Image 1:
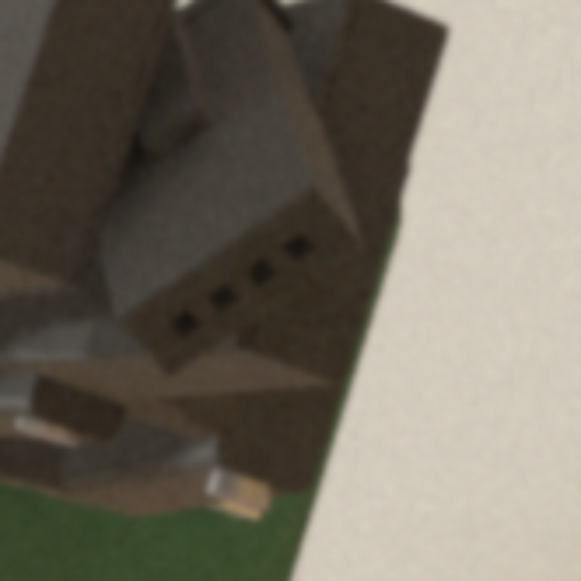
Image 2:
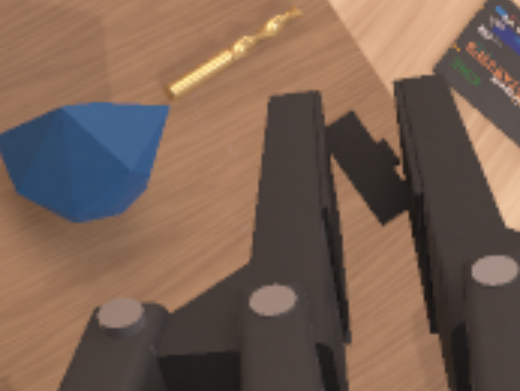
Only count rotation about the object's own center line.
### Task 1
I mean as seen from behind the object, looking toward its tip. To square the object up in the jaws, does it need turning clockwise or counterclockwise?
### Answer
Clockwise
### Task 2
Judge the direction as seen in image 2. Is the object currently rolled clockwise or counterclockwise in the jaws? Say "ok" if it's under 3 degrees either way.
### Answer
Counterclockwise
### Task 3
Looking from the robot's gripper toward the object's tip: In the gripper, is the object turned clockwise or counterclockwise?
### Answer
Counterclockwise
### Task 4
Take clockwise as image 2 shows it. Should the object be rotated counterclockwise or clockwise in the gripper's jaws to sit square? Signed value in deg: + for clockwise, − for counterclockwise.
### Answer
27
